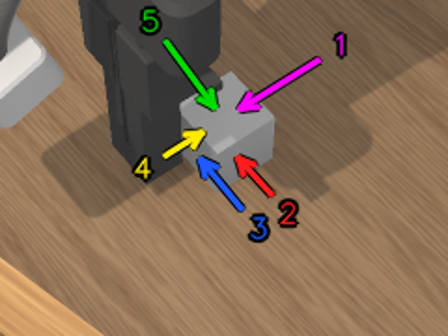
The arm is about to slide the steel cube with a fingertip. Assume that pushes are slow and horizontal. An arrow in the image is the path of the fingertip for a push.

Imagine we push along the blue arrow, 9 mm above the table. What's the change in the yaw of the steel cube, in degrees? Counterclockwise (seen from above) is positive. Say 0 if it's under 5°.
-36
